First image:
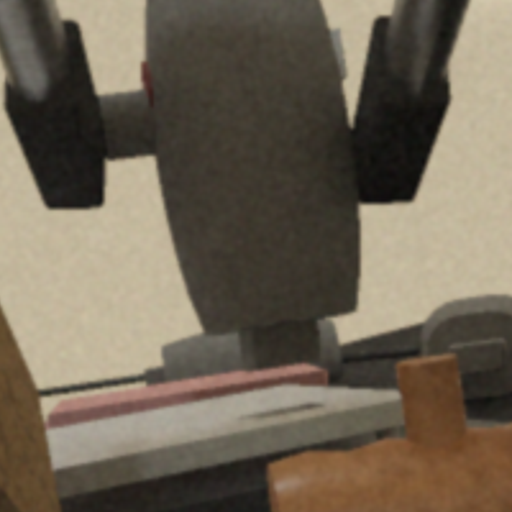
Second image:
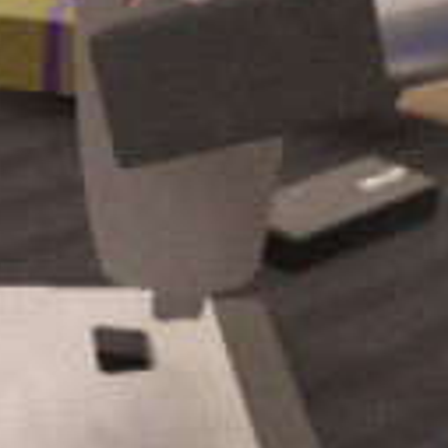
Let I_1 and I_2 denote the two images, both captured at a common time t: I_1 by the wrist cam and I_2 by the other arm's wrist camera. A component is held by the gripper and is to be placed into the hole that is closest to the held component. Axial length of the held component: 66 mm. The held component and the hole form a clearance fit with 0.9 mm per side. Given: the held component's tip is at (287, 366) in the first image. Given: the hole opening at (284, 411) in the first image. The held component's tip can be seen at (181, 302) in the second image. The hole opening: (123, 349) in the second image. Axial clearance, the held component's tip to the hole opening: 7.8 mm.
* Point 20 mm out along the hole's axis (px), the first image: (266, 292)
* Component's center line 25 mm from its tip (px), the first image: (262, 212)
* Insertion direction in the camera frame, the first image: [0.15, 0.99, 0.03]
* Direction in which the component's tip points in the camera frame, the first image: [0.16, 0.99, -0.03]
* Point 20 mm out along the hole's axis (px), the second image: (132, 213)
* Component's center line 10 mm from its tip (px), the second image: (182, 233)
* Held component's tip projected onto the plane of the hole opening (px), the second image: (177, 354)
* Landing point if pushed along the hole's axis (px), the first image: (294, 414)
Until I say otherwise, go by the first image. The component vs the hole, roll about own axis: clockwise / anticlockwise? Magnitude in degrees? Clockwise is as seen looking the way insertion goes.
13° clockwise
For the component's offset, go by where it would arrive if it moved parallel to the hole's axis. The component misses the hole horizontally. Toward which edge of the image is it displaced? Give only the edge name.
right
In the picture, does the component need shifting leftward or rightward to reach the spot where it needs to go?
It needs shifting leftward.
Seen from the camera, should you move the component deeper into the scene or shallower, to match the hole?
Deeper
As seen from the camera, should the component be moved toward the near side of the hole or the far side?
far
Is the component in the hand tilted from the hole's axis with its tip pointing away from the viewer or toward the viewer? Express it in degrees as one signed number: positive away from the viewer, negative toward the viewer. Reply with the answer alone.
-4
